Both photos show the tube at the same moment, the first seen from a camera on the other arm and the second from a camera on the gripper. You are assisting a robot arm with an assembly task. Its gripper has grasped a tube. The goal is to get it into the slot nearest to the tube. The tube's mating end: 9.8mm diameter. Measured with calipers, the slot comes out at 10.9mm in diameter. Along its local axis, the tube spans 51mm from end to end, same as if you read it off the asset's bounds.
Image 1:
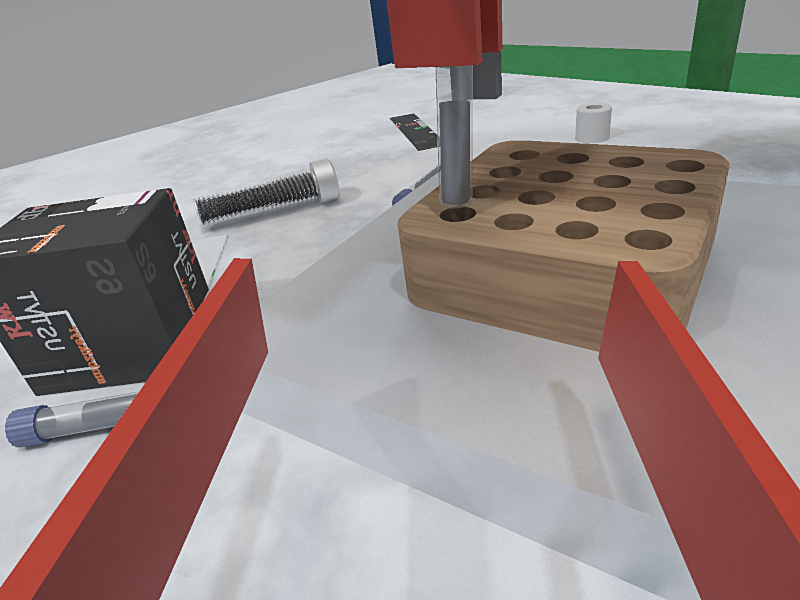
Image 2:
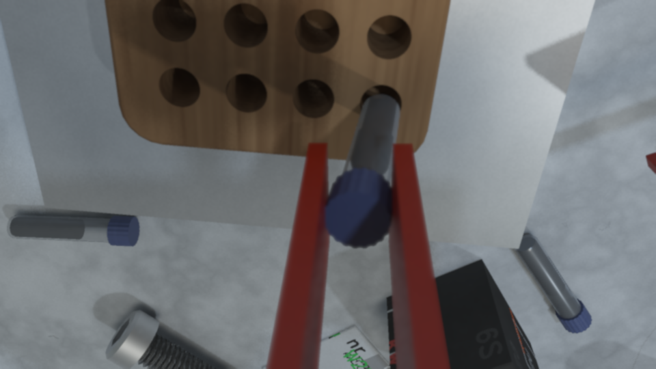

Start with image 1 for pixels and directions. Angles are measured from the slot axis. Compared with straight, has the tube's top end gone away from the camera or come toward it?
Away
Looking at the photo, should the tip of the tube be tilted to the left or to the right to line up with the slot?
To the right.
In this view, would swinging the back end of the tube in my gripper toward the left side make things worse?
No
